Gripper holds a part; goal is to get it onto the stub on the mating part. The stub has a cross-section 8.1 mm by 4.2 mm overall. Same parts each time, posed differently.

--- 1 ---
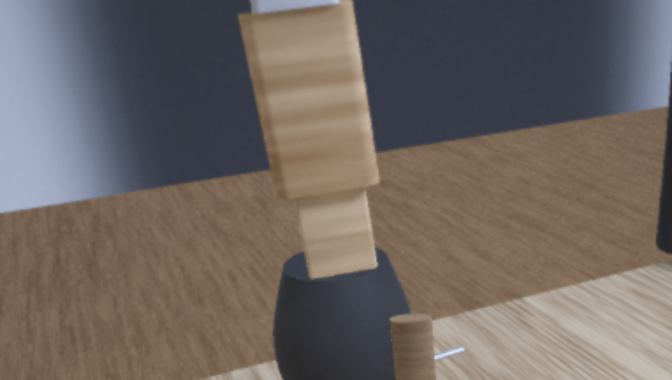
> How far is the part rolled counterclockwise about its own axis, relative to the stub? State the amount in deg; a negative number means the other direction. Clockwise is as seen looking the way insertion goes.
11
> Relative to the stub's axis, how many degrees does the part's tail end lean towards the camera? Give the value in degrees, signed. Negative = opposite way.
-1
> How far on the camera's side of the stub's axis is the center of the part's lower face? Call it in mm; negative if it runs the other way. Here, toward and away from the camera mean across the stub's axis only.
1
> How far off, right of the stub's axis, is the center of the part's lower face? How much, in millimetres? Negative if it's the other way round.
-12
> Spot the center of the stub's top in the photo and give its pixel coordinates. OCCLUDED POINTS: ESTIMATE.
(410, 318)
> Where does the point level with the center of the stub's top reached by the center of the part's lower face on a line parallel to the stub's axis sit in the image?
(349, 327)
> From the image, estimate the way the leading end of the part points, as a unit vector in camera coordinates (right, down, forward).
[0.11, 0.89, 0.45]

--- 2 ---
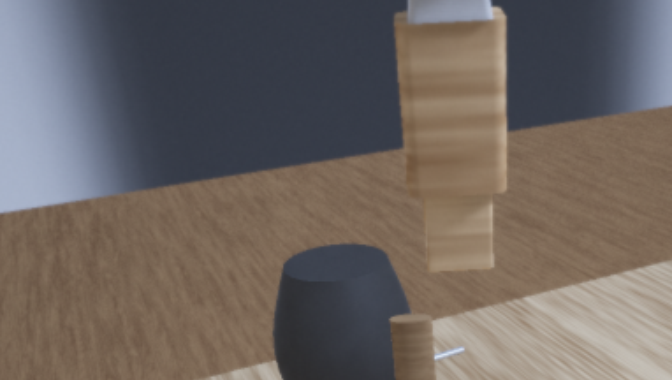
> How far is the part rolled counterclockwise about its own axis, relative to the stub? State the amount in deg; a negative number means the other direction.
2
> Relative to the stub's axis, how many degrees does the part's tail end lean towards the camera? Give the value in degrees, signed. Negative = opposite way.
4
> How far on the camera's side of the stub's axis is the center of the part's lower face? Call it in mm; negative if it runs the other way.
-3
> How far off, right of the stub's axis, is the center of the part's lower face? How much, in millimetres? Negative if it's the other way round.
10
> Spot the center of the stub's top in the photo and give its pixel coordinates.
(410, 318)
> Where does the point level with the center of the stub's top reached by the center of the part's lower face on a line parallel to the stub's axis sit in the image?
(461, 309)
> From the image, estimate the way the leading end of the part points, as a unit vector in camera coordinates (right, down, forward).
[0.04, 0.85, 0.53]

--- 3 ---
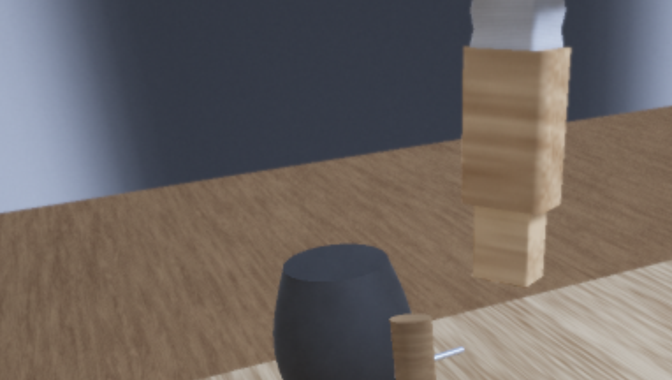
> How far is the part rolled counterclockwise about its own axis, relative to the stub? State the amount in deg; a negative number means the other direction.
-31
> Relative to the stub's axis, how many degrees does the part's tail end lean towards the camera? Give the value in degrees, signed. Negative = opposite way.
-3
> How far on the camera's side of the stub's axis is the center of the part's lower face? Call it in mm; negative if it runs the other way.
-11
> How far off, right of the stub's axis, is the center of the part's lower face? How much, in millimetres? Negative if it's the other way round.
19
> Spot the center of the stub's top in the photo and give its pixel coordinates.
(410, 318)
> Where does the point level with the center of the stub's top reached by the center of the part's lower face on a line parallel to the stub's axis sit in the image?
(507, 290)
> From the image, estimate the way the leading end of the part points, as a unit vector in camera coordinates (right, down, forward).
[-0.01, 0.91, 0.42]

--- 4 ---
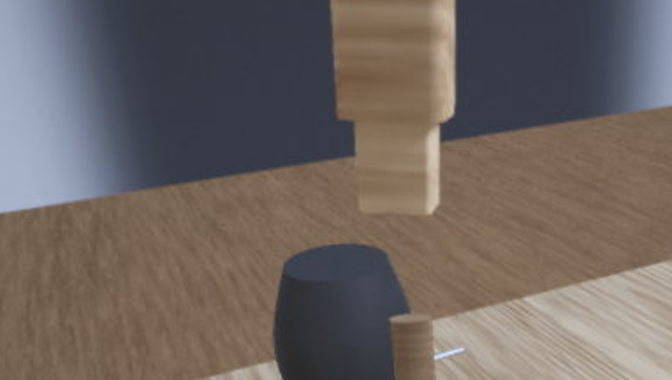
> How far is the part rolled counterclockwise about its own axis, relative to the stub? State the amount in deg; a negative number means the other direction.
-12
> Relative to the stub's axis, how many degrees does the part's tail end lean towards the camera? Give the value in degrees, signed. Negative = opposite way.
-1
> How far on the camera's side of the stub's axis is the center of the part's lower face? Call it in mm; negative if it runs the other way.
7
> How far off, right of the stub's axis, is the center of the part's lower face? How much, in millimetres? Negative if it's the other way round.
0
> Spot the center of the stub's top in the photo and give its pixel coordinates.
(410, 318)
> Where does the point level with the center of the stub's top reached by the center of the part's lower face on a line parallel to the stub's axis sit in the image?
(410, 334)
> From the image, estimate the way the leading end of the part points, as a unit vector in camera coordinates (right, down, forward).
[-0.01, 0.90, 0.43]

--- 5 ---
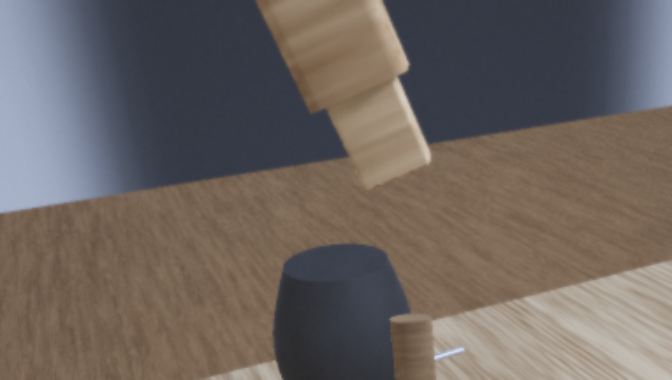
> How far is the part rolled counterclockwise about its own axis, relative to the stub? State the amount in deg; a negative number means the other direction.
0
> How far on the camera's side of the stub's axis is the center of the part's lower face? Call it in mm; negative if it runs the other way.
0
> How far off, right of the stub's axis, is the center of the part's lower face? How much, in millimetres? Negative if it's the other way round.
0
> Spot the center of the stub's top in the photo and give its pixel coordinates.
(410, 318)
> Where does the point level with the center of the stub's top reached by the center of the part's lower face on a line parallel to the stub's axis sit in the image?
(410, 318)
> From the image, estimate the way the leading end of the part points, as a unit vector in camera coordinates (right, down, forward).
[0.38, 0.82, 0.43]

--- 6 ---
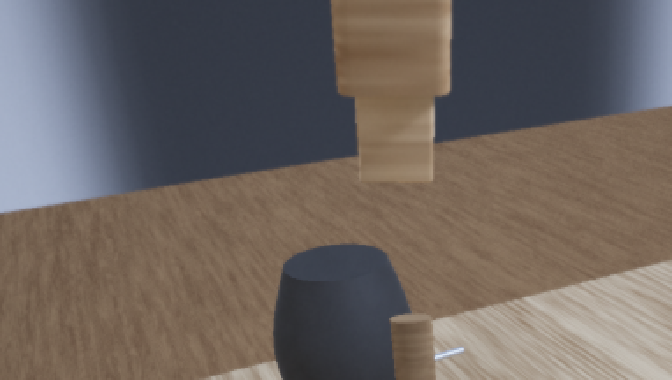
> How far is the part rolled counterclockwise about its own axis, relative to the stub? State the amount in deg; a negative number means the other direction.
2
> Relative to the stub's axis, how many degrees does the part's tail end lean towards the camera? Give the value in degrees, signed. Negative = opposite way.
11
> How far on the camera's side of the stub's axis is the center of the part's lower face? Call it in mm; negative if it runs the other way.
3
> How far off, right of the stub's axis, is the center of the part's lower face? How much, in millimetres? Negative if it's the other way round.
0
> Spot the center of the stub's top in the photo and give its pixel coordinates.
(410, 318)
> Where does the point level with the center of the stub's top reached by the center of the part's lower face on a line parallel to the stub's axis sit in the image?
(409, 325)
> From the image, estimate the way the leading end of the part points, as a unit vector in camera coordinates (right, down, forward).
[-0.02, 0.79, 0.61]

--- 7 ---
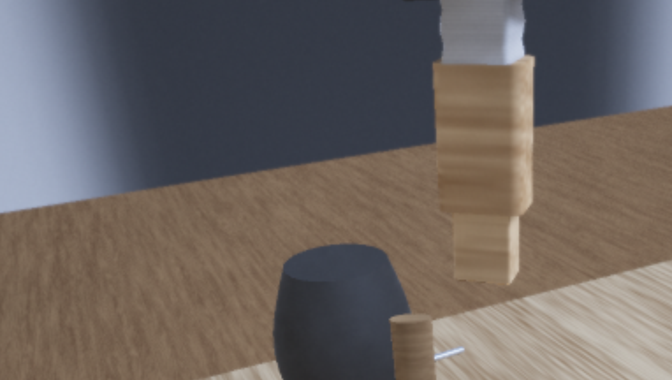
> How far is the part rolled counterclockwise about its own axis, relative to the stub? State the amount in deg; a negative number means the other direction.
-19
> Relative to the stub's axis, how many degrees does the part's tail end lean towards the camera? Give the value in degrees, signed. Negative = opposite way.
0
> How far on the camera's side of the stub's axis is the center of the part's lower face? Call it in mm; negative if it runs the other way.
-19
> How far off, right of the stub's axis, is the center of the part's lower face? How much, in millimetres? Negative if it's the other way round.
16
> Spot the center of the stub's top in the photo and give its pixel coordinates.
(410, 318)
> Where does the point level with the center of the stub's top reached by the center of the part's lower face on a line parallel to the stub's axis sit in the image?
(487, 276)
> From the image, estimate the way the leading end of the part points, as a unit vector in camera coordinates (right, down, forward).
[0.03, 0.89, 0.46]
